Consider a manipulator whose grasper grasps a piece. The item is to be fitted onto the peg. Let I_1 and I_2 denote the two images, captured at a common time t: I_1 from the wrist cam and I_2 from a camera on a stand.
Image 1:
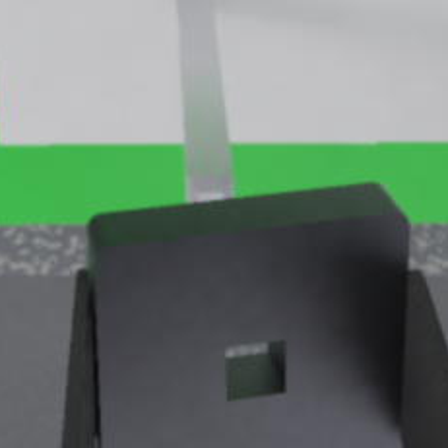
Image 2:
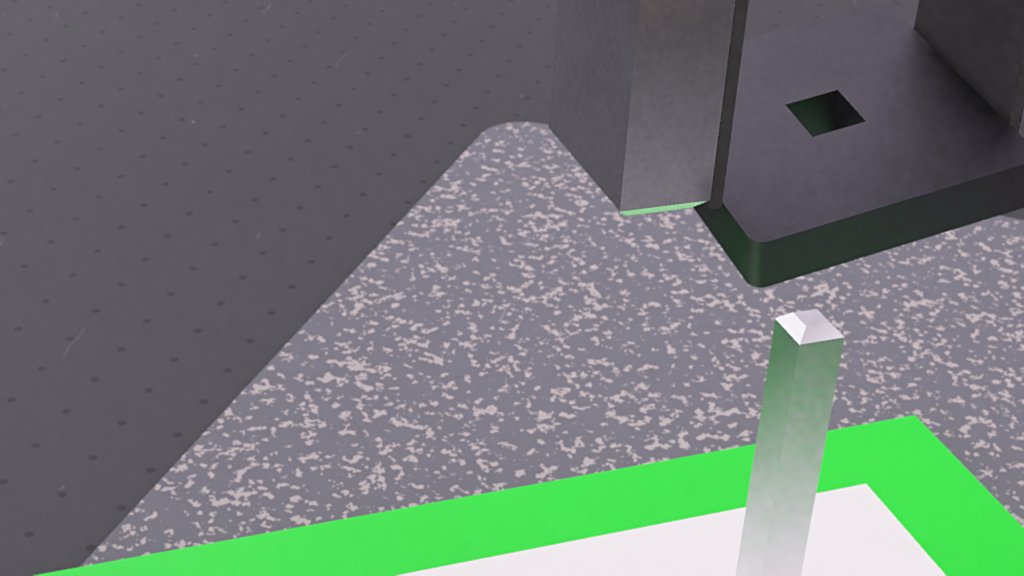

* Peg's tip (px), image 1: (210, 202)
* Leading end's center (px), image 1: (239, 330)
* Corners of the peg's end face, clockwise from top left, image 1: (198, 192), (223, 192), (223, 212), (198, 212)
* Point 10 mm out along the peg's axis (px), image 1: (215, 253)
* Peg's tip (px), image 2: (811, 317)
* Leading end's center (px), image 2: (822, 159)
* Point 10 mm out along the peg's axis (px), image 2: (822, 249)
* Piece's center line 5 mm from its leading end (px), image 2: (824, 126)
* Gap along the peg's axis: 22.8 mm
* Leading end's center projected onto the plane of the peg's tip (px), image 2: (796, 319)
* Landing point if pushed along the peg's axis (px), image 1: (226, 203)
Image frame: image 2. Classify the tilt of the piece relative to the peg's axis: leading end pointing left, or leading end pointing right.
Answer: Right
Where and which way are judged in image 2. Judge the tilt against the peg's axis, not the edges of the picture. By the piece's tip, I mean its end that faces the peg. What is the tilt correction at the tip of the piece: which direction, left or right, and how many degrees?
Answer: Left, 4°
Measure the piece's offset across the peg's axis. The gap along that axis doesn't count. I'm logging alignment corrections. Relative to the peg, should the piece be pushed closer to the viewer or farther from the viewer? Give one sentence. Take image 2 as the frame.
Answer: It should be pushed farther from the viewer.
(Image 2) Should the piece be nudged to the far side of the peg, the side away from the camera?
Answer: Yes
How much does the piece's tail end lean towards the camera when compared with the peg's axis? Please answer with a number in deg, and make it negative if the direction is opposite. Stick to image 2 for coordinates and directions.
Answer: +13
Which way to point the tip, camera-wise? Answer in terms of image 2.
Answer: Toward the camera.
